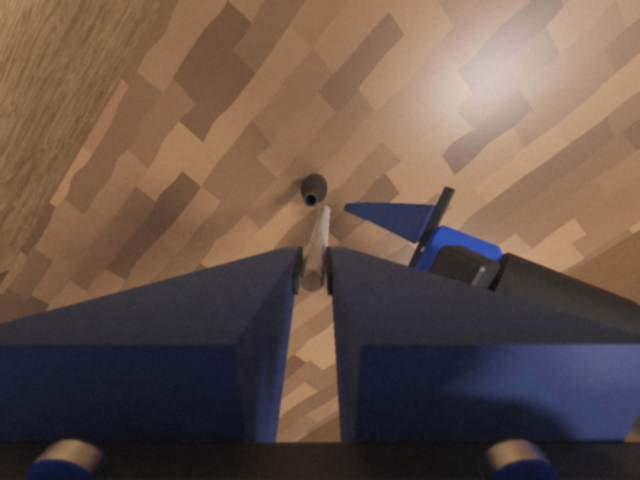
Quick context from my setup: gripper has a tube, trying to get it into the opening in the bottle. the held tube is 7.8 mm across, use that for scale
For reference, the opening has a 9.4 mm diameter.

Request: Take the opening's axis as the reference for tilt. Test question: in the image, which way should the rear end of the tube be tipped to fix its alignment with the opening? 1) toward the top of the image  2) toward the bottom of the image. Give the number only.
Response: 2
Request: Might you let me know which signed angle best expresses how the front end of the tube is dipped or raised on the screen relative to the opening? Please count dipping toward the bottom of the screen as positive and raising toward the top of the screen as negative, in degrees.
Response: +5°
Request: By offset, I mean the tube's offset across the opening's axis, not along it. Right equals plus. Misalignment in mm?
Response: 12.7 mm
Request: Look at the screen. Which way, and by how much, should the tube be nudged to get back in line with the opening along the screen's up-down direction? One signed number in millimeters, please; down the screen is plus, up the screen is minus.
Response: -2.1 mm
